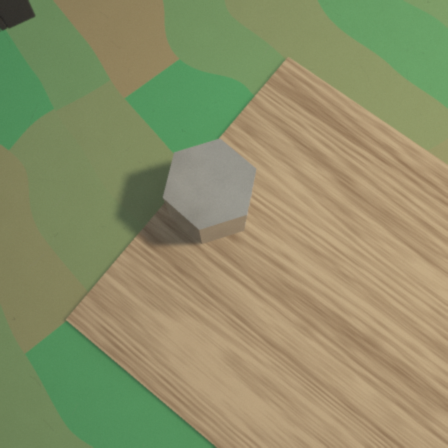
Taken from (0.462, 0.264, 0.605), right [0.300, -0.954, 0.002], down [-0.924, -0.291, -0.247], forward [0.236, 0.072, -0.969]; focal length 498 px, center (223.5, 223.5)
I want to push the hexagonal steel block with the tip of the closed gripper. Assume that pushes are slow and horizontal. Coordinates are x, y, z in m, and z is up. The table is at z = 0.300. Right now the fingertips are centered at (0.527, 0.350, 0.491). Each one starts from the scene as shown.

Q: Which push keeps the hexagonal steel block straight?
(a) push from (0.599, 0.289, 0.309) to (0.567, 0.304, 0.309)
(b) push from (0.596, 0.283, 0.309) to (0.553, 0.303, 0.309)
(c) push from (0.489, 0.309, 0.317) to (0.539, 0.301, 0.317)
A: (c)
